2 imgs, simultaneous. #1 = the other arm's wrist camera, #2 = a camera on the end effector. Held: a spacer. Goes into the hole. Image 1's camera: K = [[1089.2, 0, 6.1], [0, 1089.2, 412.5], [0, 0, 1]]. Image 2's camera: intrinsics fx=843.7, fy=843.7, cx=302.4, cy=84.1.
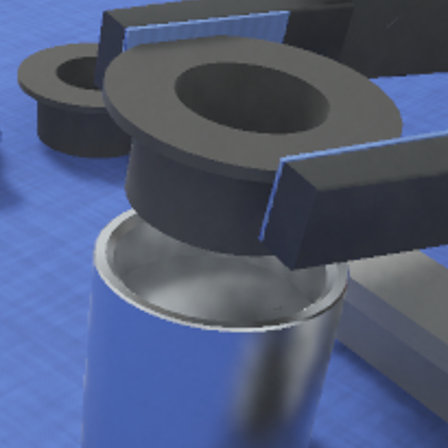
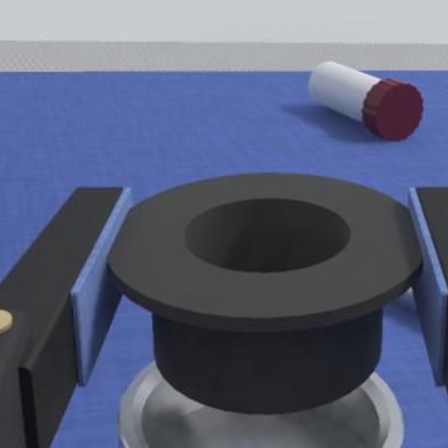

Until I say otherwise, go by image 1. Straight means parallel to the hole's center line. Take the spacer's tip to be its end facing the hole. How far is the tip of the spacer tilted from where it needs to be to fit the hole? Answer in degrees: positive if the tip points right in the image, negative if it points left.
-4°
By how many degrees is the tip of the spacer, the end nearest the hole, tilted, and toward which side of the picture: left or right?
4° to the left
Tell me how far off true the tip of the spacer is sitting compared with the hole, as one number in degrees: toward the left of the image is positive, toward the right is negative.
4°
